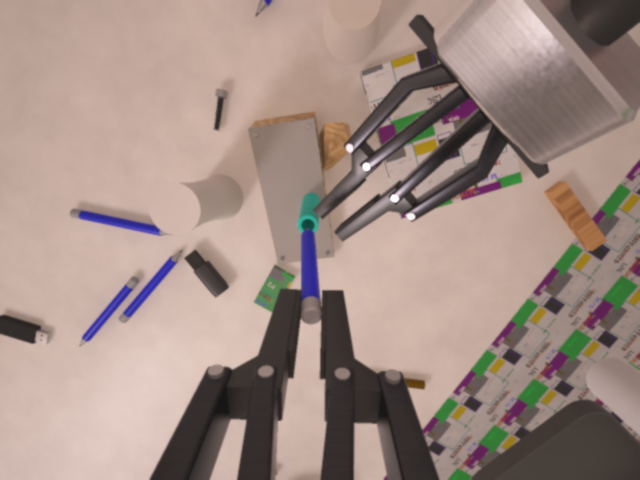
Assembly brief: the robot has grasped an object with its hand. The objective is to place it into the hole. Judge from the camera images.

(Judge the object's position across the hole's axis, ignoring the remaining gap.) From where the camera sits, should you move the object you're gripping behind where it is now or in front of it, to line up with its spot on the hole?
Behind

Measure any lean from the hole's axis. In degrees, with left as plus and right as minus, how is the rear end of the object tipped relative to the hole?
-4°

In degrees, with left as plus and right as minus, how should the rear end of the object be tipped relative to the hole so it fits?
+4°
